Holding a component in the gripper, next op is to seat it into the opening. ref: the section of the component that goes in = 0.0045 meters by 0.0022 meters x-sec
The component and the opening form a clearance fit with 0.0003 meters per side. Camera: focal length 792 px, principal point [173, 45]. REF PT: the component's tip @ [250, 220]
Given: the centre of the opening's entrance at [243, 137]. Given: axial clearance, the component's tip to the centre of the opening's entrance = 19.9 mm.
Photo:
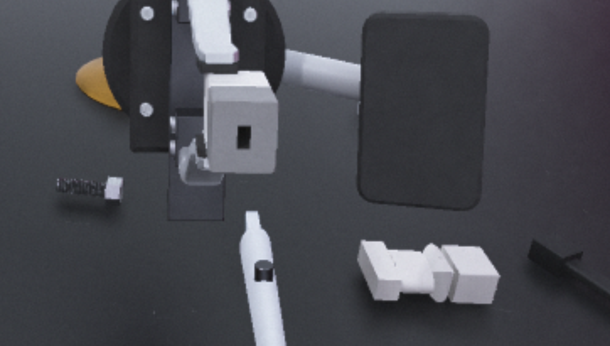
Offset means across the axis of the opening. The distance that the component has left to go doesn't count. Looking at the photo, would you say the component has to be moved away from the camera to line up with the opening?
No

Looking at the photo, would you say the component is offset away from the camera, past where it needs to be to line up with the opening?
Yes

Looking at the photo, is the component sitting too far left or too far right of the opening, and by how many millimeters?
Too far left, 3.1 mm

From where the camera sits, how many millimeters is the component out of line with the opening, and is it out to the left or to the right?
3.1 mm, to the left

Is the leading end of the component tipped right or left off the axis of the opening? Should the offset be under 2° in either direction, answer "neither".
right

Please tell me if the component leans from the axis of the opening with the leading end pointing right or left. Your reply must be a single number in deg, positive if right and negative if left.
3

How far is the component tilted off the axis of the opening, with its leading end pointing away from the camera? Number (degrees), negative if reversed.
-3

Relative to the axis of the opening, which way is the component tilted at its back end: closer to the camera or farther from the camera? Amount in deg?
3° farther

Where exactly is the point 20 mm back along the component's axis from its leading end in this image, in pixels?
[260, 281]

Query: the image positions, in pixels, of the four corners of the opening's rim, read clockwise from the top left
[237, 125], [251, 125], [250, 149], [236, 149]

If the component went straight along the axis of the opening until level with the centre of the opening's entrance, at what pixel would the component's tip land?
[240, 180]

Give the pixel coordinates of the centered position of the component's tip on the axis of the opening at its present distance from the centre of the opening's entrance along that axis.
[254, 173]
